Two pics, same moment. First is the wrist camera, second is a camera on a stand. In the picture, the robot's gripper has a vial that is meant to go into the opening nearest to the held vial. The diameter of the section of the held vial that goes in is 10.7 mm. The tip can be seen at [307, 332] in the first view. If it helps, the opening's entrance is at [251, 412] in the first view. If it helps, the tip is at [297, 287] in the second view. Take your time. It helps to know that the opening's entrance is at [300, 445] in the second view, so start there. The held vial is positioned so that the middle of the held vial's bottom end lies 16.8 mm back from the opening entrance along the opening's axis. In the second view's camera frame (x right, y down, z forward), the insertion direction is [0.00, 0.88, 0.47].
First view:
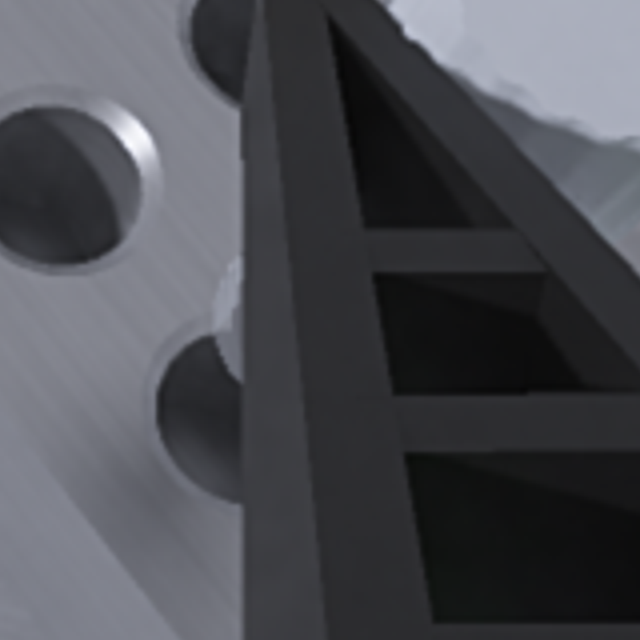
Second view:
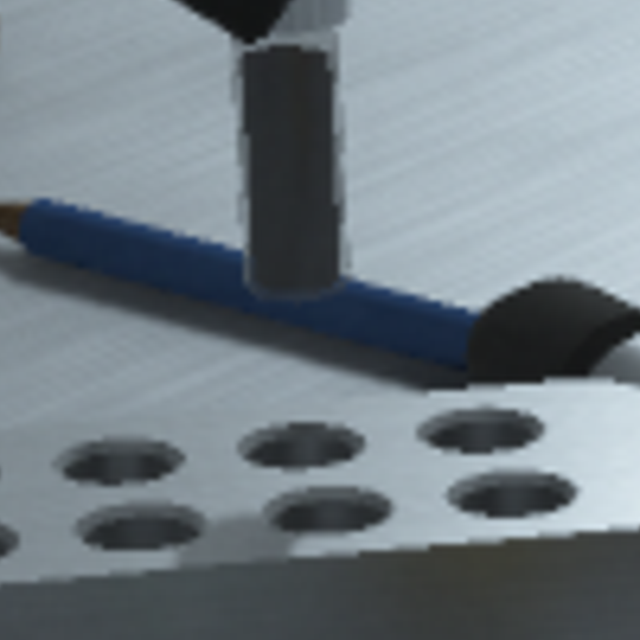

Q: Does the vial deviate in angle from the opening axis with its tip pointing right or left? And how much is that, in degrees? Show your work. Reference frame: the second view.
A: Tip at [297, 287]
20 mm back along its center line: [287, 98]
If it were straight, that would be at [286, 99]
The difference has a component of 1.5 px right
At about 9.91 px/mm, that's 1.5 / 9.91 = 0.2 mm
Its top leans asin(0.2 / 20) = 1° that way, so its tip points left
Answer: left, 1°
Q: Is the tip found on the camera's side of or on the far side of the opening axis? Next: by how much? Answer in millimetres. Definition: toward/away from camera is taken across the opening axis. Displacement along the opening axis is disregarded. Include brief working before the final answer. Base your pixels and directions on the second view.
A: The second view: tip at [297, 287], opening at [300, 445]
The first view: tip at [307, 332], opening at [251, 412]
Let g be the gap along the axis, d the offset away from the second view's camera, and s the offset to the right in the second view
s ≈ 0.6 mm
In the second view it looks 16.2 mm out along the axis: 0.94 g + 0.35 d = 16.2
In the first view it looks 5.3 mm out along the axis: 0.37 g - 0.9 d + 0.24 s = 5.3
Solving: g = 16.8 mm, d = 1.2 mm
Answer: far side, 1.2 mm
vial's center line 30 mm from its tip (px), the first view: [500, 120]
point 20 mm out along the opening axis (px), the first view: [349, 314]
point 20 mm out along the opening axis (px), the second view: [290, 262]
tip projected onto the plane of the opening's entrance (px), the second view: [306, 441]
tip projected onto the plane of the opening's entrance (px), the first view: [229, 413]
